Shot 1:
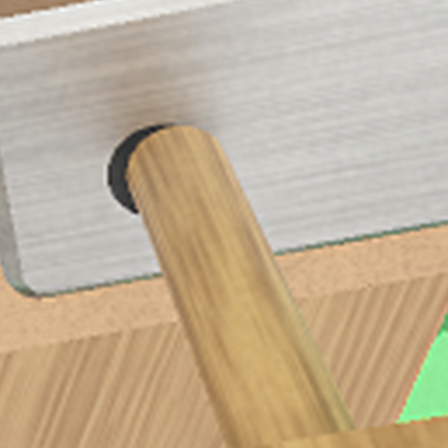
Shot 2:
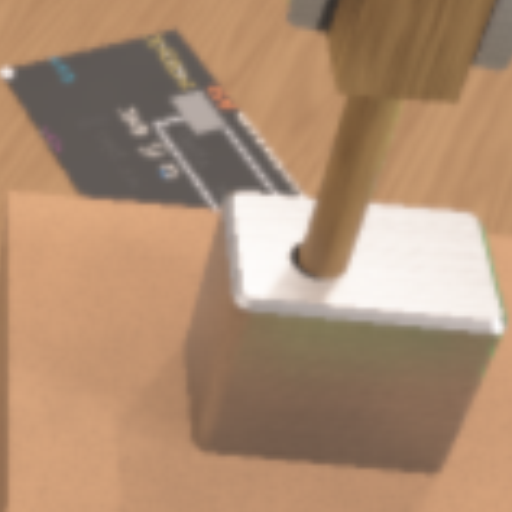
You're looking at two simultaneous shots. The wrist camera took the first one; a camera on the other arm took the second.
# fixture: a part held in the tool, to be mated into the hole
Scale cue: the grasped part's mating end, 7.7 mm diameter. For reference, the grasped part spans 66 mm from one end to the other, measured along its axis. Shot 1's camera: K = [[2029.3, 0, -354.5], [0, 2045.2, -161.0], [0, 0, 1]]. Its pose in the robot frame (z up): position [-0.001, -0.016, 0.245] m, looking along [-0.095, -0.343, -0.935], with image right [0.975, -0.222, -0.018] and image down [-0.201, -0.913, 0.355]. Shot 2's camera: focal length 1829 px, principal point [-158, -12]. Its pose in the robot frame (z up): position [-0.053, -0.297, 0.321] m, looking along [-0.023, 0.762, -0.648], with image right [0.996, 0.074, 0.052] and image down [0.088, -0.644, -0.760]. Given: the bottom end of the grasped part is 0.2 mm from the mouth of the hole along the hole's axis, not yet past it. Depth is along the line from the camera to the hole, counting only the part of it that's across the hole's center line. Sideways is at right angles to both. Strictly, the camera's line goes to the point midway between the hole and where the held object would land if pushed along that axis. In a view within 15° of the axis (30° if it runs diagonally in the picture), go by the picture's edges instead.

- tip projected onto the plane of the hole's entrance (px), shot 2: [323, 261]
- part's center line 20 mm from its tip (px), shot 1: [242, 322]
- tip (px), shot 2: [323, 260]
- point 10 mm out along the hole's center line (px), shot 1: [190, 242]
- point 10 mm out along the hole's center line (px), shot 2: [329, 216]
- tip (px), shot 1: [178, 171]
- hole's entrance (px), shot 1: [160, 171]
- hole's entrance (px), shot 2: [315, 259]
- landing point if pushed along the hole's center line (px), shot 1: [177, 169]
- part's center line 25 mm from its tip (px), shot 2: [359, 146]
